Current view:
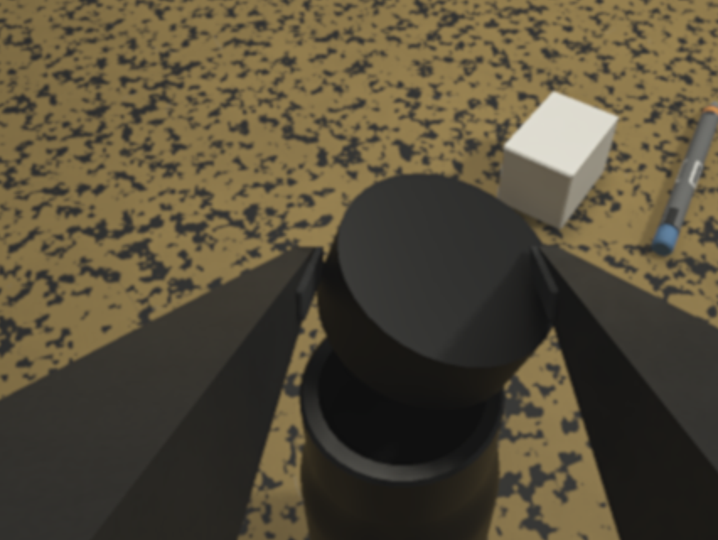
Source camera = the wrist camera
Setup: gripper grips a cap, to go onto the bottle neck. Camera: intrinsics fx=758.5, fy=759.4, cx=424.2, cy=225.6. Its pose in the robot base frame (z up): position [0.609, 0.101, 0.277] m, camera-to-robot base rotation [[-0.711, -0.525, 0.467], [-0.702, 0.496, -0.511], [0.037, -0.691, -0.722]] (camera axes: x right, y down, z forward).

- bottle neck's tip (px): (402, 386)
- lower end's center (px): (423, 309)
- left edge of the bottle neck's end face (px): (304, 382)
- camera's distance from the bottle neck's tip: 16.5 cm
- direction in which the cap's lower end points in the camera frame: [-0.33, 0.62, 0.71]
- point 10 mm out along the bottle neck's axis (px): (403, 359)
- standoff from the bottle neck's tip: 9.0 mm
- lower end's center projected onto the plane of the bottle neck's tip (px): (421, 334)
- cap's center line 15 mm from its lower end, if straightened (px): (425, 264)

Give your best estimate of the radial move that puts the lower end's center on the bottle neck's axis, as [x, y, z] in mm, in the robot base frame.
[-6.7, 12.5, 0.0]

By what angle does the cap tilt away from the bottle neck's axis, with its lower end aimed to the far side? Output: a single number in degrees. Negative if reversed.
2

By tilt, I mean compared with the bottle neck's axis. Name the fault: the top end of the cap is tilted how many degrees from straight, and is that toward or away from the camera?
2 degrees toward the camera

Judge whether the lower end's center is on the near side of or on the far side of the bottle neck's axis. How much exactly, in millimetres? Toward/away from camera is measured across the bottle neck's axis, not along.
far side, 13.8 mm

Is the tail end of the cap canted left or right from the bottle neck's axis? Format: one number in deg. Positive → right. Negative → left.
17

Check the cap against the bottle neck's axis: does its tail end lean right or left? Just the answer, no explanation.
right

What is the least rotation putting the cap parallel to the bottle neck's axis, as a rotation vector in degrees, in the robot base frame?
[-10, 14, 0]

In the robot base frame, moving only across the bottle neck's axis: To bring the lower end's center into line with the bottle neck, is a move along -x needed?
yes

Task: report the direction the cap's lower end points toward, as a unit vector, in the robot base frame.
[0.25, 0.18, -0.95]
